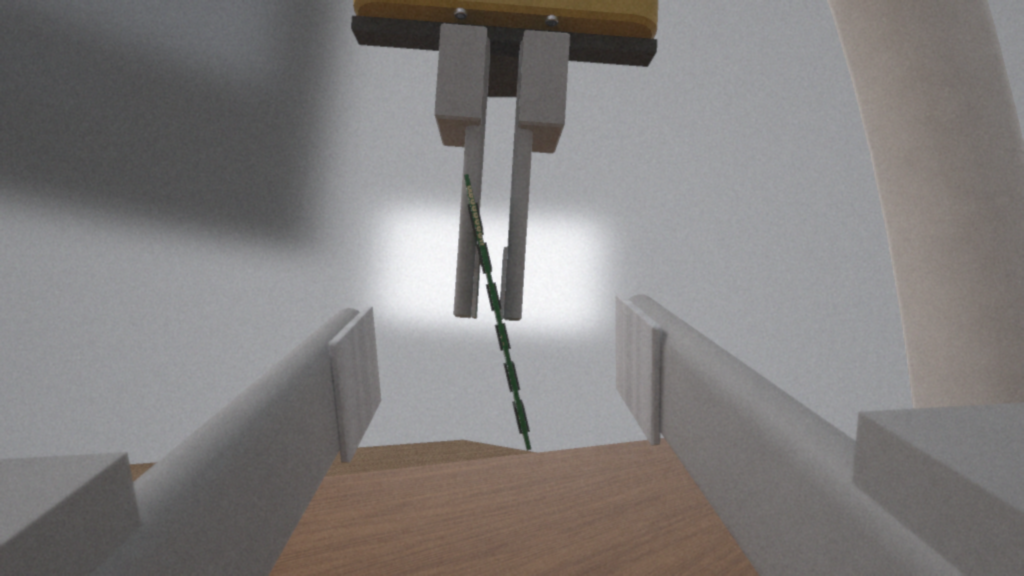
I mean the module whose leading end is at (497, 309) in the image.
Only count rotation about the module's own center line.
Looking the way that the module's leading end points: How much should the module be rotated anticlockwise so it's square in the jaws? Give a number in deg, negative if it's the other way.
+16
